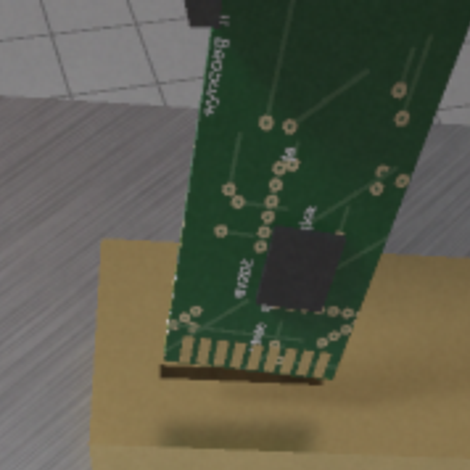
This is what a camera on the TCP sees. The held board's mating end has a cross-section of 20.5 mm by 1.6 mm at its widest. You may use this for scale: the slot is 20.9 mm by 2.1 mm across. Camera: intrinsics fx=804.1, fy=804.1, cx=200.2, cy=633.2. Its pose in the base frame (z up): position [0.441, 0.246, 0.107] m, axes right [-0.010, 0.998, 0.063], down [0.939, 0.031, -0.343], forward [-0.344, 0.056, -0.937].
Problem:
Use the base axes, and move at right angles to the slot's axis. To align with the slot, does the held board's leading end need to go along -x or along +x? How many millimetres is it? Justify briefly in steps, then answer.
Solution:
Move right ≈ -0.6 mm, along [0.15, 0.99, 0.00]
Move farther from the camera ≈ 3.8 mm, along [-0.99, 0.15, 0.00]
x: -0.6 × 0.15 + 3.8 × -0.99 = -3.9 mm
Final answer: 3.9 mm -x
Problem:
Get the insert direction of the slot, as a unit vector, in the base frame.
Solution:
[0.00, 0.00, -1.00]
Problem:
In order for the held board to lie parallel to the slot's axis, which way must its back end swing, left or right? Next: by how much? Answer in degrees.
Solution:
4° left
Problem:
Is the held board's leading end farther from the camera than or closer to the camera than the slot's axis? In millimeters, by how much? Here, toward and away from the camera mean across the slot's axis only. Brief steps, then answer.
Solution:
Tip at [248, 367], slot at [242, 375]
Gap along the axis ≈ 6.4 mm
Pushed straight in, it lands at [242, 400]
Its miss has a component of 24.6 px closer to the camera
Scale that way ≈ 6.53 px/mm
Offset = 24.6 / 6.53 = 3.8 mm
Final answer: 3.8 mm closer
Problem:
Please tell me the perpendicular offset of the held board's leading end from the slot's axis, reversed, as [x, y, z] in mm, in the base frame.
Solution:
[-3.8, -0.1, 0.0]
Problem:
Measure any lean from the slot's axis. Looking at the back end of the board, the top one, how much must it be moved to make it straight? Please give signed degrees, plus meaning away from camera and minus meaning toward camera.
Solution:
-11°
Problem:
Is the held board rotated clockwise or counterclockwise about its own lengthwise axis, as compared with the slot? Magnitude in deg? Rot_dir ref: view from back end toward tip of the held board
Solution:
0°
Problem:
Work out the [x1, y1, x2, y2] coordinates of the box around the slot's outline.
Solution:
[159, 364, 323, 385]
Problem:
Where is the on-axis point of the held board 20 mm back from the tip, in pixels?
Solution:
[291, 207]
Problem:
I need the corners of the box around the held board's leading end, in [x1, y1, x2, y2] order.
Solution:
[163, 352, 332, 381]
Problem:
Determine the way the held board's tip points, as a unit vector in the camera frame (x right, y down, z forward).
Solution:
[-0.16, 0.50, 0.85]
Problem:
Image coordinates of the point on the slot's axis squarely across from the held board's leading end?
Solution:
[247, 340]
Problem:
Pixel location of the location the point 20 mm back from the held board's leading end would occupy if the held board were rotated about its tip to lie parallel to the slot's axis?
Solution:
[273, 230]
